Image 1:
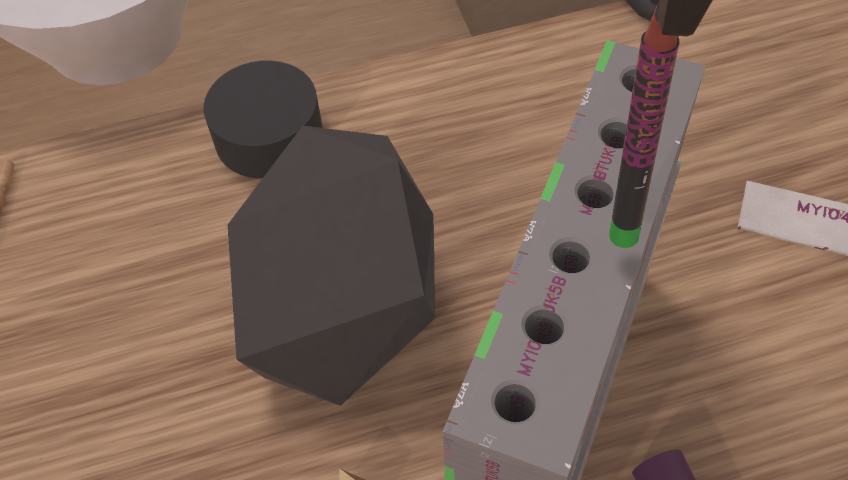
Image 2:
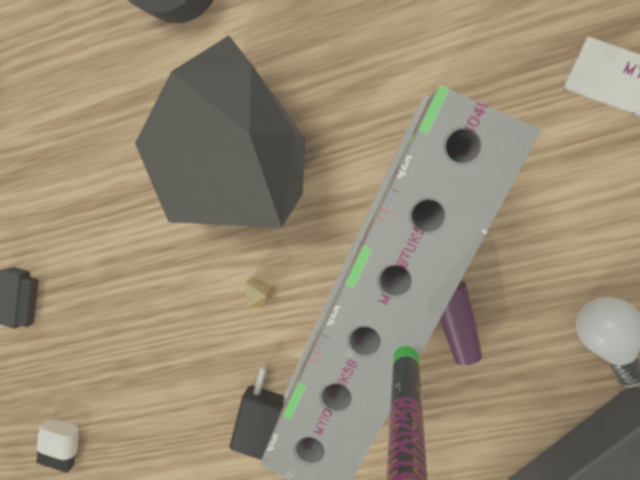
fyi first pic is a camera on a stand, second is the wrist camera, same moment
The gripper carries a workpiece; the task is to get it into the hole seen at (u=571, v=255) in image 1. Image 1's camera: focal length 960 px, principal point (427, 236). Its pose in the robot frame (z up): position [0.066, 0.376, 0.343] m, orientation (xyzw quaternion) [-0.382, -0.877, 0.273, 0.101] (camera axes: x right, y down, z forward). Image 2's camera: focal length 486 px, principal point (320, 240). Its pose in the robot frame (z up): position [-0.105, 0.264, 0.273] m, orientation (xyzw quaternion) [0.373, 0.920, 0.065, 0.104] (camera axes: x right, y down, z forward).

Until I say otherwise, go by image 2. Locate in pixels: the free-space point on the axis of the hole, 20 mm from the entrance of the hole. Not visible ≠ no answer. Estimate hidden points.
(361, 370)

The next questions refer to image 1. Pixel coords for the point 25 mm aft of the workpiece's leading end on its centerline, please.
(634, 177)

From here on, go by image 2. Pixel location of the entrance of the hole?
(365, 342)

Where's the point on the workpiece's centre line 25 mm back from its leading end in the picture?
(406, 395)

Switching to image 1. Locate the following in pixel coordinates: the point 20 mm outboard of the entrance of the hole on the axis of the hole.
(578, 212)

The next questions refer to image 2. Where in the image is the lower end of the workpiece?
(405, 356)

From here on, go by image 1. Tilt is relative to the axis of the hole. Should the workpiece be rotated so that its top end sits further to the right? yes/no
yes

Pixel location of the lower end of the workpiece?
(623, 238)

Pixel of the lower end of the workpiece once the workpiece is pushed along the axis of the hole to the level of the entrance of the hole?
(619, 254)

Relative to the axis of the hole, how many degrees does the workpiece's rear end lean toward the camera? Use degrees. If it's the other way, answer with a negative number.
-1

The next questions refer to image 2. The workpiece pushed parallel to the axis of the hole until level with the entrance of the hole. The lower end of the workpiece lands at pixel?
(405, 345)

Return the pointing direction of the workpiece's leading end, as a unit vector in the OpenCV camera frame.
[0.17, -0.16, 0.97]
